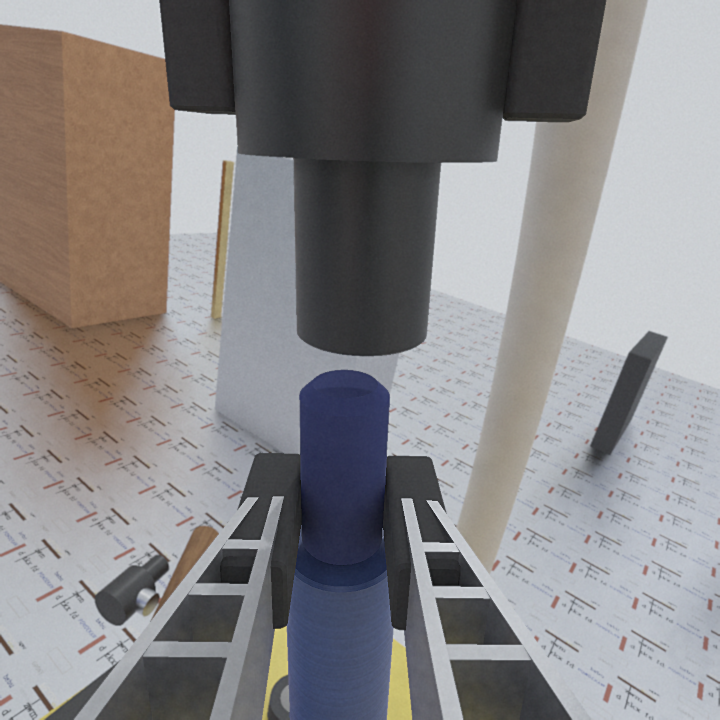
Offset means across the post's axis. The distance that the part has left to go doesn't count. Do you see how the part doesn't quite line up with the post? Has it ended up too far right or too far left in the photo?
It's ended up too far right.

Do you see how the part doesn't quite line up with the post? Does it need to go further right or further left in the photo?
It needs to go further left.

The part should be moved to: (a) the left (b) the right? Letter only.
a
